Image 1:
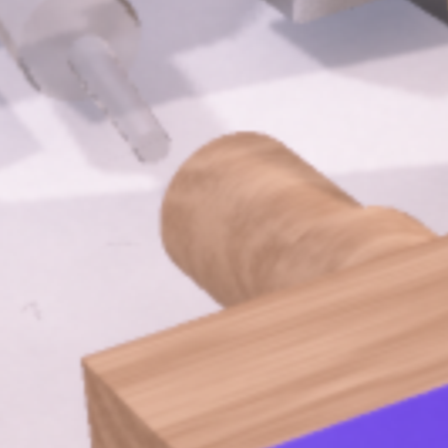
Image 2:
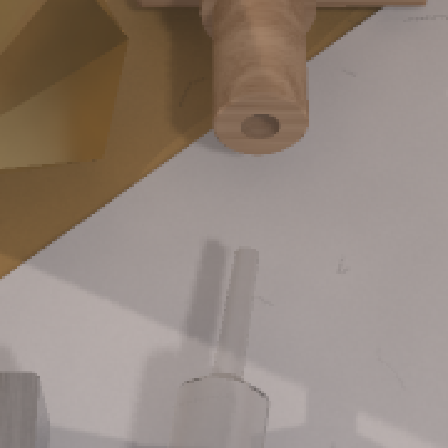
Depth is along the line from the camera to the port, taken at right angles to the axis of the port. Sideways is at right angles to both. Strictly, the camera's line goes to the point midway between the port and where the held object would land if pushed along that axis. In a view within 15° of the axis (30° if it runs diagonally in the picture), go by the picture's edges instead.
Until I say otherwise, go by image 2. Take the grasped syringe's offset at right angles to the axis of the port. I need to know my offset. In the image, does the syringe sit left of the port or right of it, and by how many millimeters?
Left of it, 2.4 mm
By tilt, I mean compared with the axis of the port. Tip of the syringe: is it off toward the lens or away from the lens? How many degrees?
Away from the lens, 2°
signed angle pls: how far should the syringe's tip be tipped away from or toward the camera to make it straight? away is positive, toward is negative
-2°
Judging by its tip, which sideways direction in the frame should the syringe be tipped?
Left
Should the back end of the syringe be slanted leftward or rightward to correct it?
It should be slanted rightward.
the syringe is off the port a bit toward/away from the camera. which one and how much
away, 3.3 mm
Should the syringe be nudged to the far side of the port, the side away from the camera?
No
